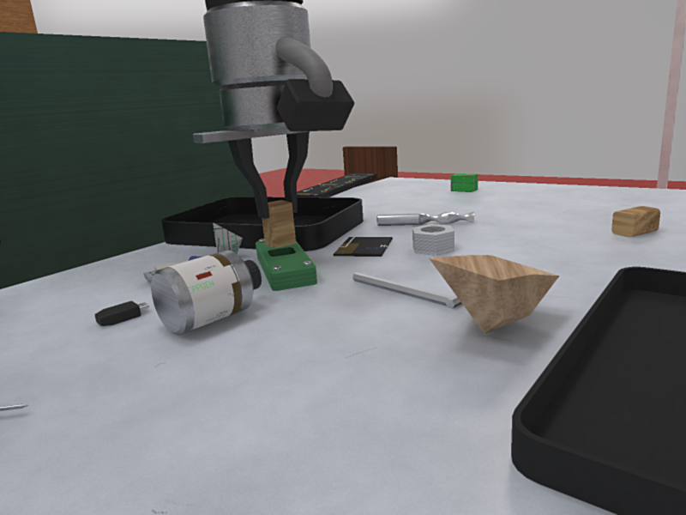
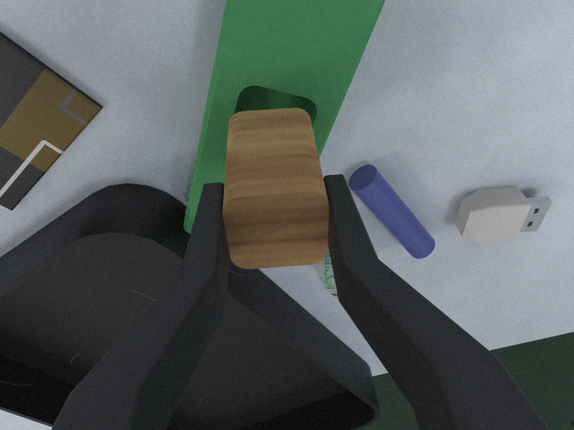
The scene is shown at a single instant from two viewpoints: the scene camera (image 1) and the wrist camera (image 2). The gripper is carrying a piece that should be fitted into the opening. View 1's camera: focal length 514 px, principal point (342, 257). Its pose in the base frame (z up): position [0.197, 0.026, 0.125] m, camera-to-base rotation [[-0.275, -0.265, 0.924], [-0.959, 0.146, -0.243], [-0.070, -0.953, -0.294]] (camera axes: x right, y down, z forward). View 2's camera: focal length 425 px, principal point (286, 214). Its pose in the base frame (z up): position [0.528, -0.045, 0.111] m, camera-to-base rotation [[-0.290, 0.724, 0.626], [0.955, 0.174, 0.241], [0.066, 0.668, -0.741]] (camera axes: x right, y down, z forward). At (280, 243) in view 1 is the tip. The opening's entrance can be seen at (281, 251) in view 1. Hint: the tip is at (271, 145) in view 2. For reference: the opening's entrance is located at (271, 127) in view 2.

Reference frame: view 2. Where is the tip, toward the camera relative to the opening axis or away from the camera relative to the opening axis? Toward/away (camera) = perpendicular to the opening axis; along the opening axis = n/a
away
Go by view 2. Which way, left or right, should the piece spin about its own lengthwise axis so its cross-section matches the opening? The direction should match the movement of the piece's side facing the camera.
right
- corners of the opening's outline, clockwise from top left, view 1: (266, 250), (292, 246), (296, 253), (270, 257)
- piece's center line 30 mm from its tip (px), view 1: (276, 205)
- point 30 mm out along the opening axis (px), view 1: (277, 214)
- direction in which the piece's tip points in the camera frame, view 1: [0.07, 0.95, 0.29]
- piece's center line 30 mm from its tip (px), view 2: (277, 228)
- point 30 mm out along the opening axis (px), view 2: (277, 202)
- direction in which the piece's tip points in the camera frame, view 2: [-0.07, -0.67, 0.74]
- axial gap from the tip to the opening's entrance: 6.6 mm
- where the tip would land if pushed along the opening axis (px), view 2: (270, 131)
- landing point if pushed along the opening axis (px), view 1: (281, 251)
